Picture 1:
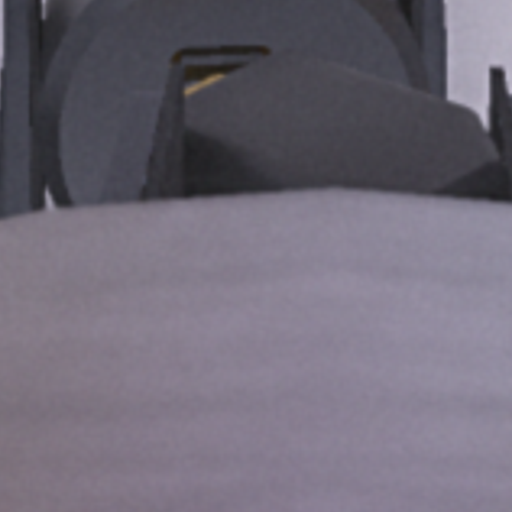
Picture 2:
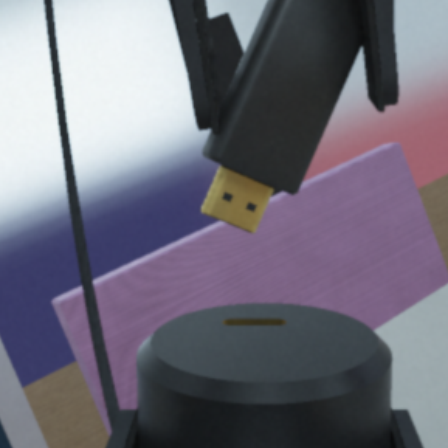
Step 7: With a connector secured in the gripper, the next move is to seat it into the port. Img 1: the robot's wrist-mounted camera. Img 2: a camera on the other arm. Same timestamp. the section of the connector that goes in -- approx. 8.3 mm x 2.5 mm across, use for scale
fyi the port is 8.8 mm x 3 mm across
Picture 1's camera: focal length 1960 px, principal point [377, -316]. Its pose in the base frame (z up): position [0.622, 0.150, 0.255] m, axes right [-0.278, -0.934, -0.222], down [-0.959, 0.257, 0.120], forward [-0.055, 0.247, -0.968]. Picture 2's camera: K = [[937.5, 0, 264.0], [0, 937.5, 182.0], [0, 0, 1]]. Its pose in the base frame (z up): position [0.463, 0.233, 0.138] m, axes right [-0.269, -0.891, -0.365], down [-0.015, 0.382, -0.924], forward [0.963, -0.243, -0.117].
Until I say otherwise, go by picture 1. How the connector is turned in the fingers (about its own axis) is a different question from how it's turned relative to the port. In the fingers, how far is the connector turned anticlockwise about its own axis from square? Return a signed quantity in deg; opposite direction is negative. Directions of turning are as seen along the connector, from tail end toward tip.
19
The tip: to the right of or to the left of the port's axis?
Left
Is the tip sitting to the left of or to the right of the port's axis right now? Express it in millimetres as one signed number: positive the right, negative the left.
-3.4
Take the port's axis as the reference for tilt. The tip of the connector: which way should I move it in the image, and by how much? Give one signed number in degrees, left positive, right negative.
-25°
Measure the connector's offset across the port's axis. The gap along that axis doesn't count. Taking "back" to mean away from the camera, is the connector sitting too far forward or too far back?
too far forward
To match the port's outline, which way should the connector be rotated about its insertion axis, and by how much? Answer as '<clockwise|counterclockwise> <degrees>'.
clockwise 15
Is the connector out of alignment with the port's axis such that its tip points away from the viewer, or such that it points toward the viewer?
Away
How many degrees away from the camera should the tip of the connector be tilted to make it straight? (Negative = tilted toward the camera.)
-6°
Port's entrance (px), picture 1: [222, 63]
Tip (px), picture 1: [186, 106]
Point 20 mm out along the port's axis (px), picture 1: [242, 165]
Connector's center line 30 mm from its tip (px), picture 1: [401, 195]
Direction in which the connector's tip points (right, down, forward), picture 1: [-0.53, 0.00, 0.85]
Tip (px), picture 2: [227, 223]
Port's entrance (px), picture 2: [254, 322]
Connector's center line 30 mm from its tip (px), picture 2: [315, 21]
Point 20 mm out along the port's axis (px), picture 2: [254, 178]
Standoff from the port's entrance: 13.5 mm
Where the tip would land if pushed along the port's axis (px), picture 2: [228, 317]
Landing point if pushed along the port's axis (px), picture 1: [177, 42]
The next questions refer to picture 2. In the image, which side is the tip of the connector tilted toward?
Left
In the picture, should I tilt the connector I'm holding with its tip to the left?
No
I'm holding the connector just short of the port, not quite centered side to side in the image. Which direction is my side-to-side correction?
Rightward.
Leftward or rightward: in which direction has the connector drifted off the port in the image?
Leftward
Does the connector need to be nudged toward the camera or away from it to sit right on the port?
Toward it
